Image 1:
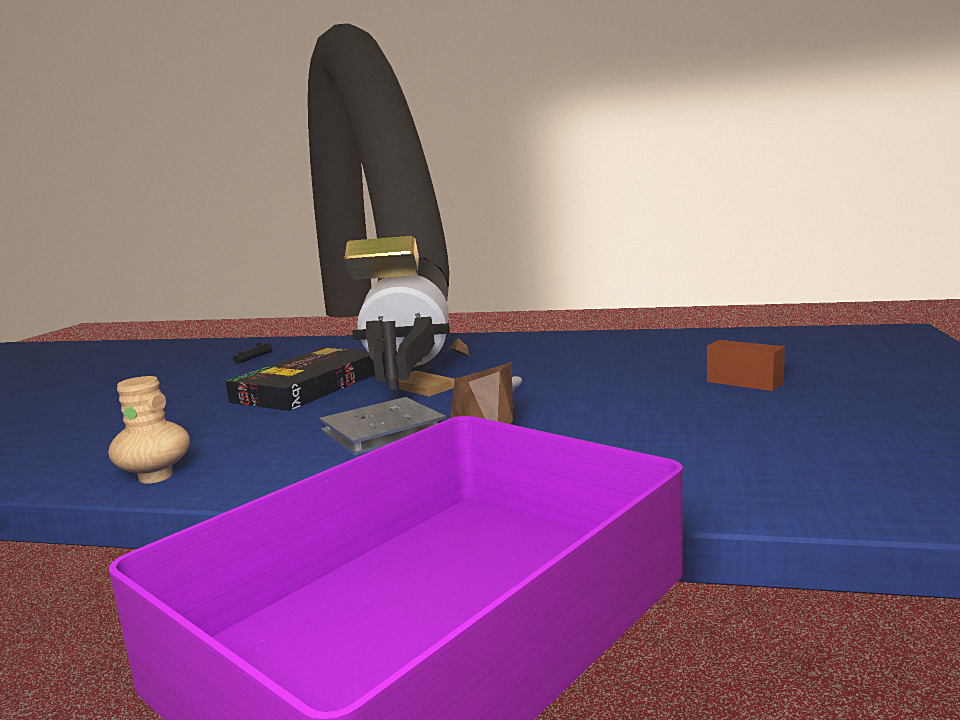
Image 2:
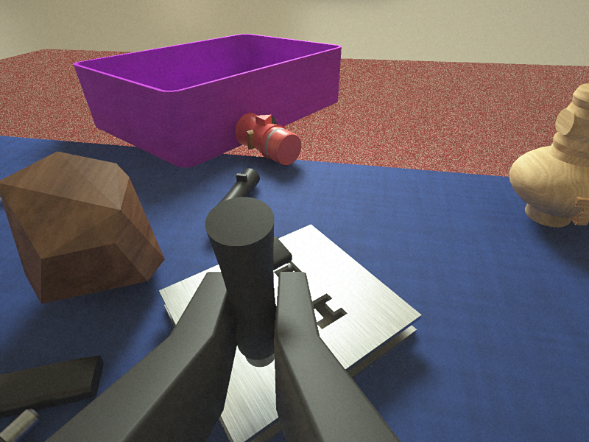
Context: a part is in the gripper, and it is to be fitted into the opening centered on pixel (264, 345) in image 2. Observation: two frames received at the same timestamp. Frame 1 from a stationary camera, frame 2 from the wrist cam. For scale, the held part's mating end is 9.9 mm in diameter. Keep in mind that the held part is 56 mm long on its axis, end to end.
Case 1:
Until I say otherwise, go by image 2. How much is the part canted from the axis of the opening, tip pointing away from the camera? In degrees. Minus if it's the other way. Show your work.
If it were straight, the part would be seen about 33° from end-on
It's seen about 24° from end-on
Its top leans 33 - 24 = 9° towards the camera, so its tip points away from the camera
Final answer: 9

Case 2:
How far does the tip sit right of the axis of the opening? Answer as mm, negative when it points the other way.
-1.4

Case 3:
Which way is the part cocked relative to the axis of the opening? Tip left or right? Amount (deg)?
Right, 1 degree

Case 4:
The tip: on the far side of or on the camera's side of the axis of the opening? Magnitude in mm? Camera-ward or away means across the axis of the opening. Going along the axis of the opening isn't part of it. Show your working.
Image 2: tip at (261, 351), opening at (264, 345)
Image 1: tip at (393, 389), opening at (393, 408)
Let g be the gap along the axis, d the offset away from image 2's camera, and s the offset to the right in image 2
s ≈ -1.4 mm
In image 2 it looks -1.5 mm out along the axis: 0.56 g + 0.83 d + 0.01 s = -1.5
In image 1 it looks 16.3 mm out along the axis: 0.95 g - 0.3 d + 0.01 s = 16.3
Solving: g = 13.7 mm, d = -11.0 mm
Final answer: Camera's side, 11.0 mm

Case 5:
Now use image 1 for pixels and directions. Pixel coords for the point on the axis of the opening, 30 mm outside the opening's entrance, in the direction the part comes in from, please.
(389, 373)

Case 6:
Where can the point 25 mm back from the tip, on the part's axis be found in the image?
(390, 359)

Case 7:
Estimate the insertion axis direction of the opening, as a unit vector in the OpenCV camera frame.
[0.07, 0.97, 0.25]

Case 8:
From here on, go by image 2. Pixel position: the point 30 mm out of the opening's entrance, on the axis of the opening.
(258, 285)

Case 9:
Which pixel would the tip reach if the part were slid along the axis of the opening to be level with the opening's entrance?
(263, 375)

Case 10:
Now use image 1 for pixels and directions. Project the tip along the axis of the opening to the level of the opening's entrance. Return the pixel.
(395, 404)
